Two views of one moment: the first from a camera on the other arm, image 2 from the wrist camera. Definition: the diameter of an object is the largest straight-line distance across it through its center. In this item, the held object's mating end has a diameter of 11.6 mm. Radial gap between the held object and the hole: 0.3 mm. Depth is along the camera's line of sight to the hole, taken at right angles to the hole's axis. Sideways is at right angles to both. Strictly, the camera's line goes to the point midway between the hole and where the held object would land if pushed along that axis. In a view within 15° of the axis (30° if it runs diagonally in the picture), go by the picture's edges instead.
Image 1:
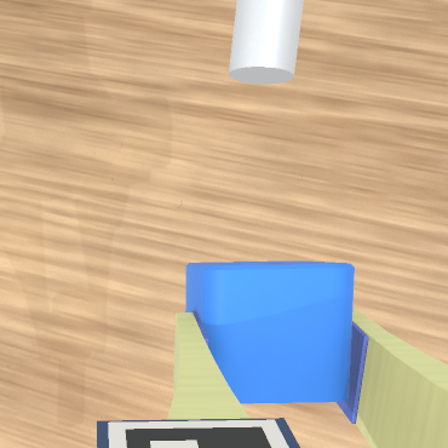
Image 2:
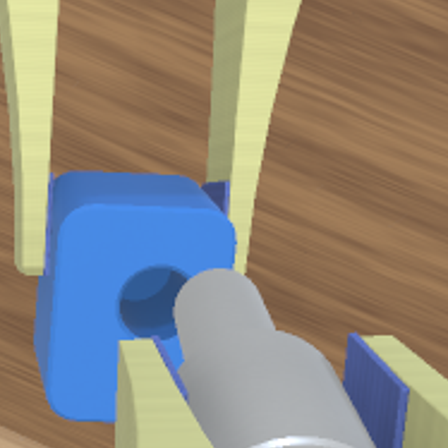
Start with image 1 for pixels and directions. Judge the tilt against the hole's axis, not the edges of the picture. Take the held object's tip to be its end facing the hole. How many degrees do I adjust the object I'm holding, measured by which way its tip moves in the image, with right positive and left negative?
5.8°

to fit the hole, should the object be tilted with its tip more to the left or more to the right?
right
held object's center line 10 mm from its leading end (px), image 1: [268, 17]
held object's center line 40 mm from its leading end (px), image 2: [256, 424]
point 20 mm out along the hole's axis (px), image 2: [181, 347]
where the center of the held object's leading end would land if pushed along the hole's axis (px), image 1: [256, 264]

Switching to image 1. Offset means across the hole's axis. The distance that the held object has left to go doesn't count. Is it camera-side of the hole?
Yes.

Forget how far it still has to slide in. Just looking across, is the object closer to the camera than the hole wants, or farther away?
closer
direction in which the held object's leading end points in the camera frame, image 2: [0.08, -0.38, 0.92]
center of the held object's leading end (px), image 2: [217, 310]
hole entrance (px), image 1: [251, 263]
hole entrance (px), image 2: [158, 306]
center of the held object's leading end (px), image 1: [260, 75]
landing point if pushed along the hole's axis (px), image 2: [172, 244]
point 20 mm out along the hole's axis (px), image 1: [253, 162]

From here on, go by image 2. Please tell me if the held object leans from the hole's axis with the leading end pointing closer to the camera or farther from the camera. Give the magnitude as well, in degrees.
farther, 3.4°
